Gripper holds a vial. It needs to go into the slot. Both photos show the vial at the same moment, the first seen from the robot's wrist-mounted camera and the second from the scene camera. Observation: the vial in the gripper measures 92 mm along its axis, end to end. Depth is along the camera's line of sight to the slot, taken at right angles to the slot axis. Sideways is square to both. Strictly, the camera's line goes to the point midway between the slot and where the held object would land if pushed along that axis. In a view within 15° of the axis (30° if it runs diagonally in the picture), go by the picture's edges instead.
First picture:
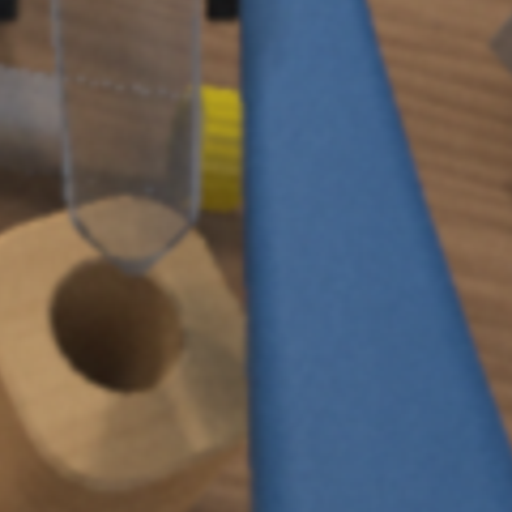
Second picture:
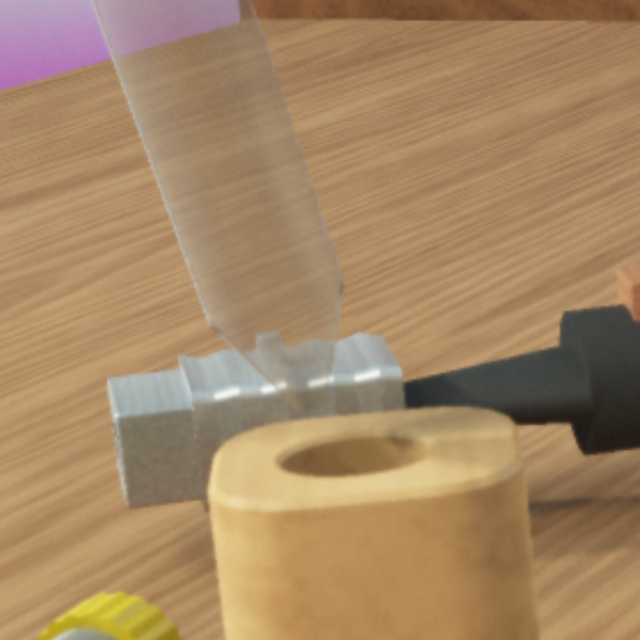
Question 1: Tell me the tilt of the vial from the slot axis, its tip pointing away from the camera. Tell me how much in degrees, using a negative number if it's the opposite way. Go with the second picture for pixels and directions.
18

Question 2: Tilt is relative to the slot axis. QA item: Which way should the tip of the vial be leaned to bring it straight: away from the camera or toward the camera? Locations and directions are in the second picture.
The tip should be leaned 18° toward the camera.

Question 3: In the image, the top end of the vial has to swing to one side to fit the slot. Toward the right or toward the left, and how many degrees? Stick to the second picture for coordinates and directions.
Toward the right, 11°

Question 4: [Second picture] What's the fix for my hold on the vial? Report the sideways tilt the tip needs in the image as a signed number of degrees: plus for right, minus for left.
-11°

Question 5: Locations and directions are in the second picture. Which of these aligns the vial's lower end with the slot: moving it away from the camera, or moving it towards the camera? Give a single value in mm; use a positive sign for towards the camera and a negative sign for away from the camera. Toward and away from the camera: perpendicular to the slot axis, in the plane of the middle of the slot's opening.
2.2

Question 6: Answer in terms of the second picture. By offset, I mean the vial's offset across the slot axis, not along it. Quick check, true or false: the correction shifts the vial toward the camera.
True
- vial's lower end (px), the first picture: [136, 261]
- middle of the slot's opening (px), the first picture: [119, 324]
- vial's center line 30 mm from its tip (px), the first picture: [129, 82]
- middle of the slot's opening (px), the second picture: [356, 453]
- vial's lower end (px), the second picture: [310, 400]
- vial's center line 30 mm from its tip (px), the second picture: [213, 119]
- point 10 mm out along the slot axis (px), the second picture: [345, 347]
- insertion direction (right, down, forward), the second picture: [0.06, 0.96, 0.28]
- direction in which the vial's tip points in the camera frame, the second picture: [0.19, 0.79, 0.58]
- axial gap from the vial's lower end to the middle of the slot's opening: 4.8 mm
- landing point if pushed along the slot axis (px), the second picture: [316, 450]
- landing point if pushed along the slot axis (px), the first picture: [120, 285]
